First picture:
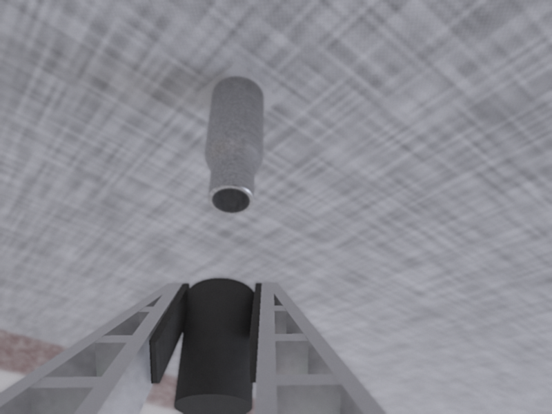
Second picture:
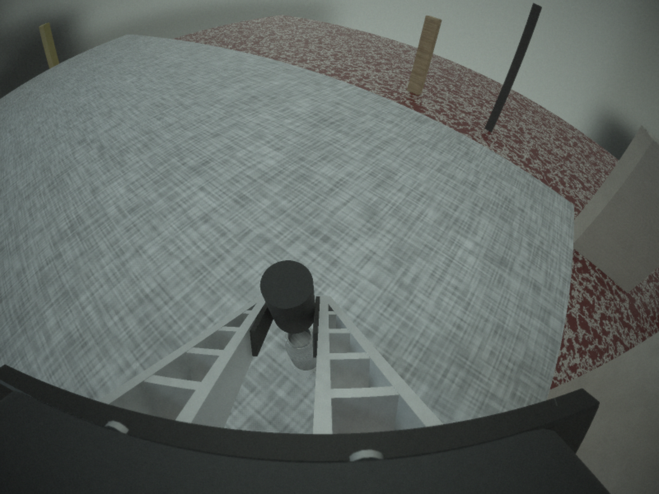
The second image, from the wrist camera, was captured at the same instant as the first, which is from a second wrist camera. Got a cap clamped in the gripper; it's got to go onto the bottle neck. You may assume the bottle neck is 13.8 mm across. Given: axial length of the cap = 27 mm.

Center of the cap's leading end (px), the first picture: [221, 294]
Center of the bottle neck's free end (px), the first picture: [231, 200]
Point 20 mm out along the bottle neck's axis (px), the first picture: [227, 256]
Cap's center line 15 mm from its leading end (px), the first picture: [217, 352]
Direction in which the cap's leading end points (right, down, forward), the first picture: [-0.01, -0.76, 0.64]
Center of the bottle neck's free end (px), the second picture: [299, 335]
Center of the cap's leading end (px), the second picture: [294, 313]
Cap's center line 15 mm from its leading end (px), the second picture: [290, 298]
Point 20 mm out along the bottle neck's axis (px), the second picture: [295, 322]
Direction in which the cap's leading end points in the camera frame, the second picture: [-0.01, 0.54, 0.84]
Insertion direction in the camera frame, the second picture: [-0.01, 0.54, 0.84]
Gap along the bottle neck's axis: 31 mm
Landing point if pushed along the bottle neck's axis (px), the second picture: [300, 335]
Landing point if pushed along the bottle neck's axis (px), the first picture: [228, 201]
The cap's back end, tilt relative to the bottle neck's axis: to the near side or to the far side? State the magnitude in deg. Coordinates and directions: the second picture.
0°
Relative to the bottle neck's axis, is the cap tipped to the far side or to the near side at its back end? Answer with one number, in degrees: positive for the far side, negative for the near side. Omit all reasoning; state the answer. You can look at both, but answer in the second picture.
0
